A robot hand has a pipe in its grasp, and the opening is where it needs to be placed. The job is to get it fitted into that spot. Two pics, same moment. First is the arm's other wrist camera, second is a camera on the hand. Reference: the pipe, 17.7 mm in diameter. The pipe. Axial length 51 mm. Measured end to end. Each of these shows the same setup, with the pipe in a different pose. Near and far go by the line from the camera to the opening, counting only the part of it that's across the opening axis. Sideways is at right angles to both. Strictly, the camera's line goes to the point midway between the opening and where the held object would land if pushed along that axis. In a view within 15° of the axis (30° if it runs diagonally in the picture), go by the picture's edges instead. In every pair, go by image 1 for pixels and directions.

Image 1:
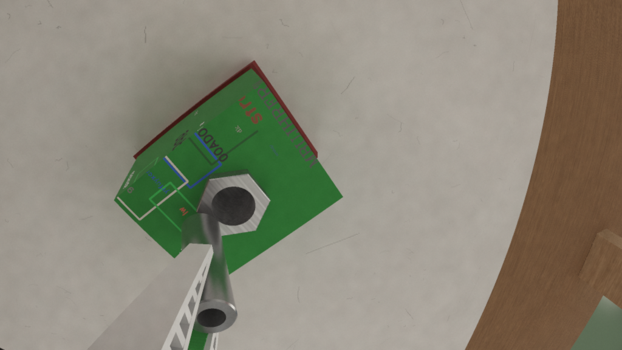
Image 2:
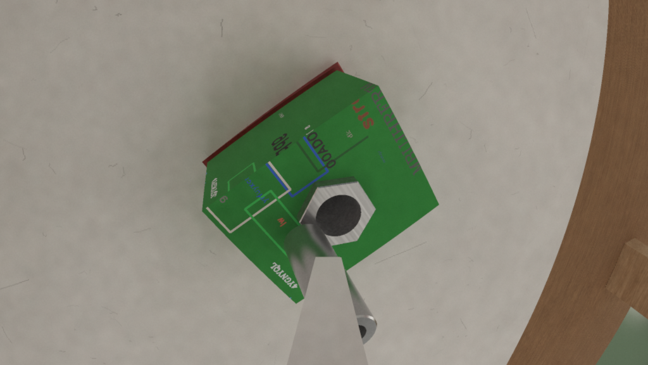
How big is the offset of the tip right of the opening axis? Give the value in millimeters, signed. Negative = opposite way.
-15.2
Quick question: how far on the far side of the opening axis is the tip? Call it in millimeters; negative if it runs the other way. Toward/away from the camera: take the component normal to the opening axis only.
9.1

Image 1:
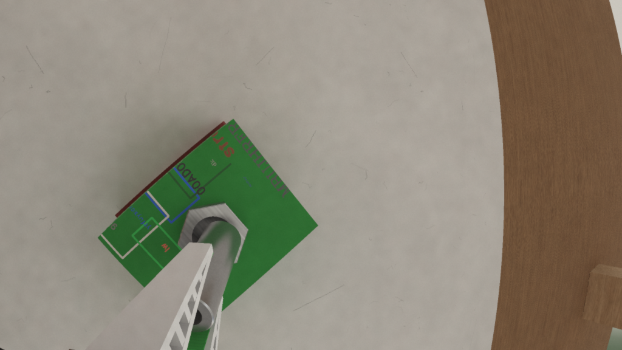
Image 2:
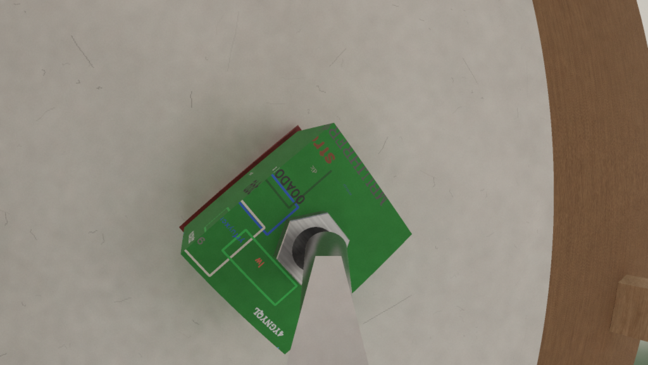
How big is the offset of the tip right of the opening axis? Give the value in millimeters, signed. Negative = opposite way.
3.8

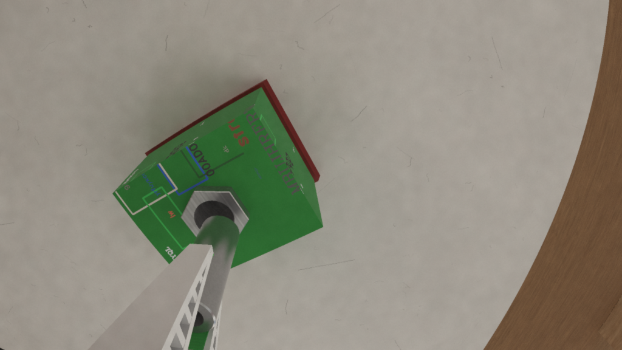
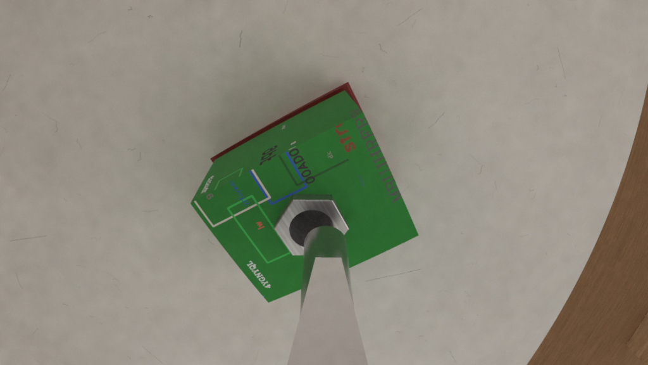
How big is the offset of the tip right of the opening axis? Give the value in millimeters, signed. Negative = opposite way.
4.6
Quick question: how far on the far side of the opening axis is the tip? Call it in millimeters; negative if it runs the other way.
-2.4

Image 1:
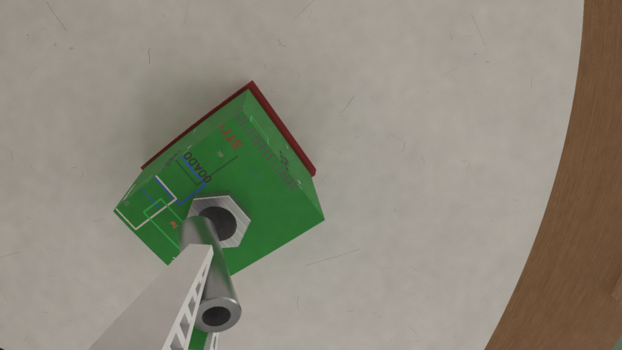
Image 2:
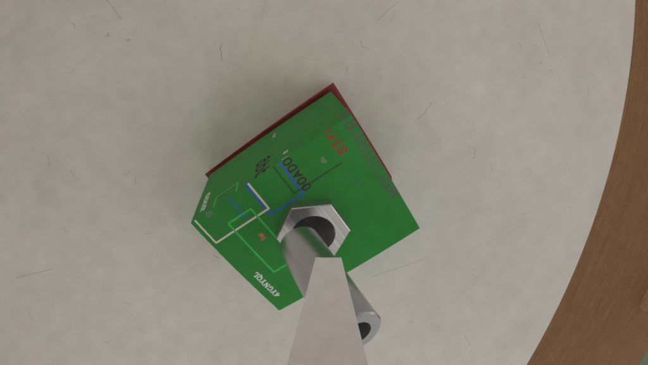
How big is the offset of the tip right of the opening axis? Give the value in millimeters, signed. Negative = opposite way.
-8.1
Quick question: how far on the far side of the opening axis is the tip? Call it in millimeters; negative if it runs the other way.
-1.8

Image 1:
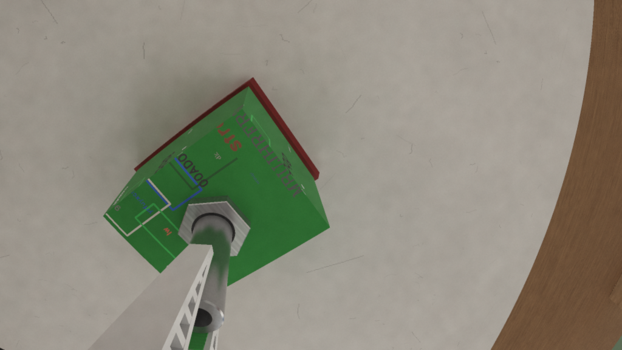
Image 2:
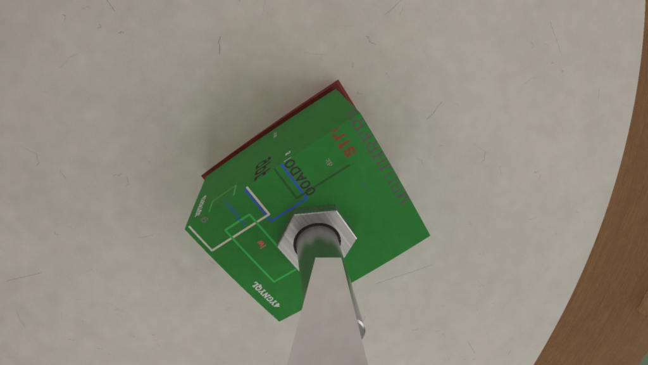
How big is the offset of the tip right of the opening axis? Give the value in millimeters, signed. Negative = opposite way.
0.0
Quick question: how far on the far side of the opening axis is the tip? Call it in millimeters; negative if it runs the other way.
0.0

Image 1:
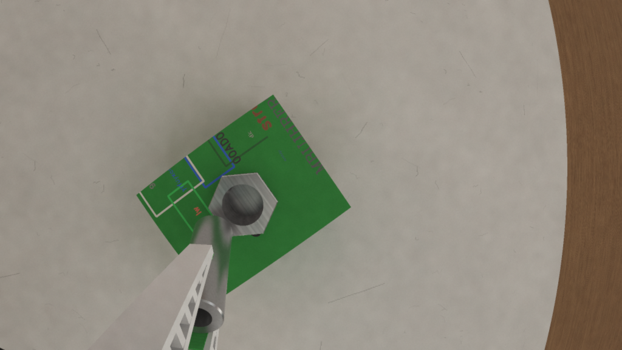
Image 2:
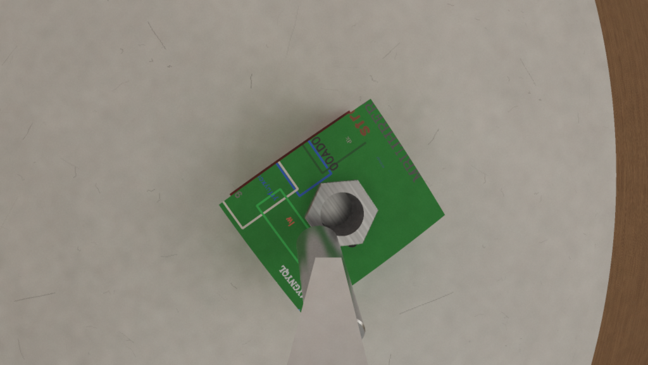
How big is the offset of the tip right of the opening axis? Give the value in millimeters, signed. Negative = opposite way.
-12.8
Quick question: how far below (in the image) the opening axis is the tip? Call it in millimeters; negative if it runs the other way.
10.5
